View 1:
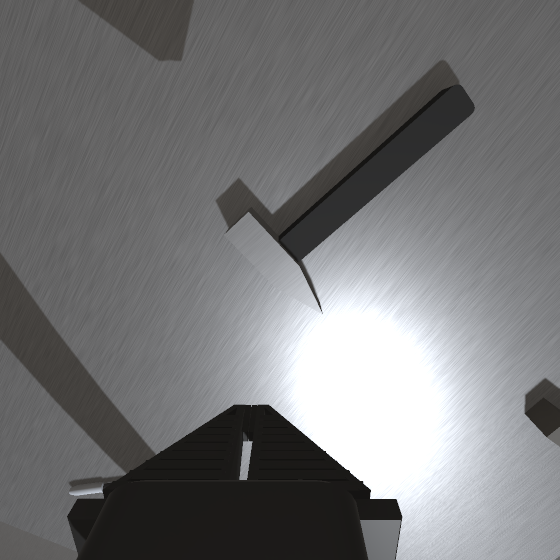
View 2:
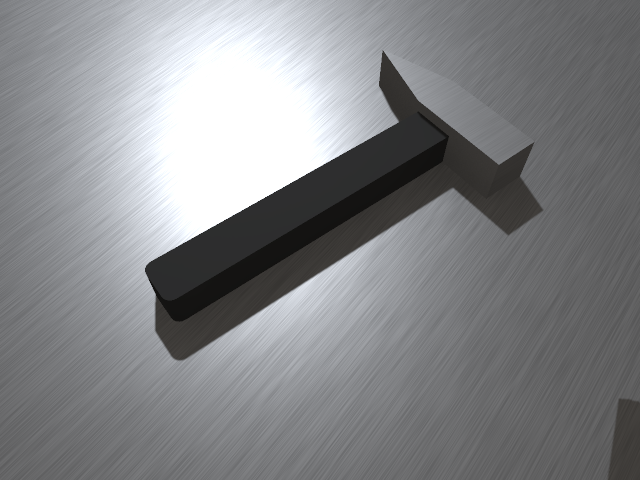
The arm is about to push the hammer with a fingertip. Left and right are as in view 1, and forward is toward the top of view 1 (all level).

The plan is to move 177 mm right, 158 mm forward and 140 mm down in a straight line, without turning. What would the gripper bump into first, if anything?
Nothing
